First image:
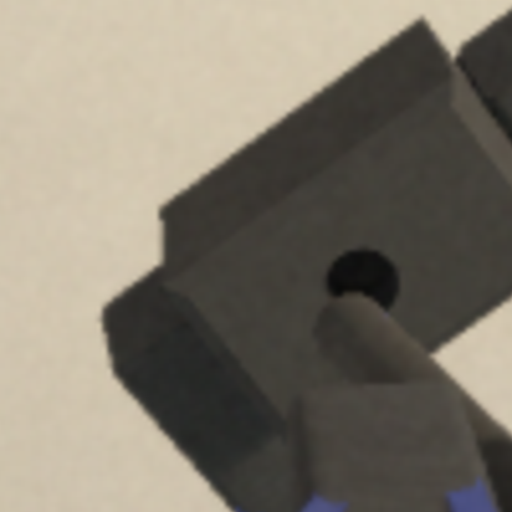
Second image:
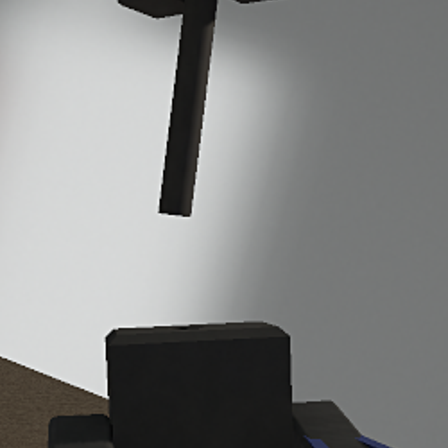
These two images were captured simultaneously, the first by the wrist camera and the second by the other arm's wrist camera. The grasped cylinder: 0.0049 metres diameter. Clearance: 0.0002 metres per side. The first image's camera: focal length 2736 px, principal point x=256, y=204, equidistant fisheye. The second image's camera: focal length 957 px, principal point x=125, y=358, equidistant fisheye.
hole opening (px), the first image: x=362, y=284
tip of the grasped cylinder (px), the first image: x=350, y=331
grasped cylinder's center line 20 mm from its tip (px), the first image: x=438, y=422
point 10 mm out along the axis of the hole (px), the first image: x=373, y=326
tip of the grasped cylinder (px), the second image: x=174, y=215
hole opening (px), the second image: x=185, y=328
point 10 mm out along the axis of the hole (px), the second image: x=182, y=259
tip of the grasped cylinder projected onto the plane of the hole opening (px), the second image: x=179, y=327
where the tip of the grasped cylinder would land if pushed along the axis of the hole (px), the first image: x=333, y=260
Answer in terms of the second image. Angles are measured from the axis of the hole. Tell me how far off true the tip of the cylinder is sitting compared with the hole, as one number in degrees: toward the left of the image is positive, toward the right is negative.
10°
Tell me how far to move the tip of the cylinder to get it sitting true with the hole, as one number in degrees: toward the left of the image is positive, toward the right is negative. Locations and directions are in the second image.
-10°
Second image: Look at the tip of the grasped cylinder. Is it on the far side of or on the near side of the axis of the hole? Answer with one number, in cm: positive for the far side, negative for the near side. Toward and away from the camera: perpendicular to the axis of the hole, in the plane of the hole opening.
0.26
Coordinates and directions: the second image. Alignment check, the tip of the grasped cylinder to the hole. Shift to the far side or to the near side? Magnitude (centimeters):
0.26 cm to the near side
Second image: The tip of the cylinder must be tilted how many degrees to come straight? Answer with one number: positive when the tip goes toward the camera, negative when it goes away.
+4°
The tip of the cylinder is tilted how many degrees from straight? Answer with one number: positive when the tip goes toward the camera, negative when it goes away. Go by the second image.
-4°
